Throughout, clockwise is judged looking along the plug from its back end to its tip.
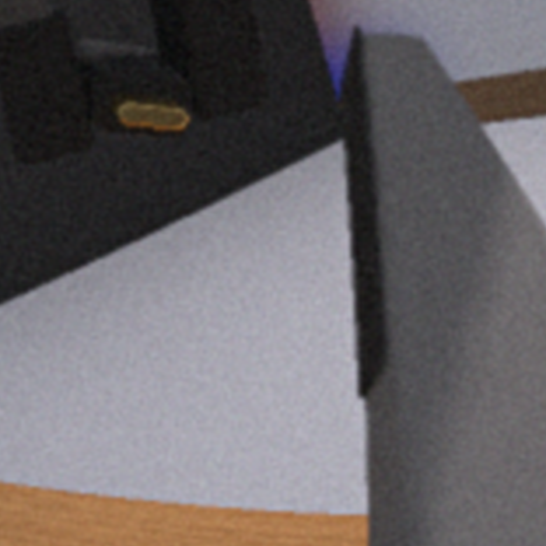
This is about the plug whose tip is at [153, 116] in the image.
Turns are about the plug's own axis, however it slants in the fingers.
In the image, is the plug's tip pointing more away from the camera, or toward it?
Toward

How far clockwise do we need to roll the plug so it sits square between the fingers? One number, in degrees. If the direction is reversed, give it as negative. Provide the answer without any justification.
21
